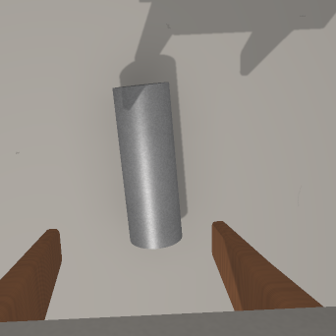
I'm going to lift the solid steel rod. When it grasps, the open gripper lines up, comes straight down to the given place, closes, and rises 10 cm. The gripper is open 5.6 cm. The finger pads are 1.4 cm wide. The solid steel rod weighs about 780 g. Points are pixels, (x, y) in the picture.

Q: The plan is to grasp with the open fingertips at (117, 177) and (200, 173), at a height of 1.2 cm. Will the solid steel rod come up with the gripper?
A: Yes
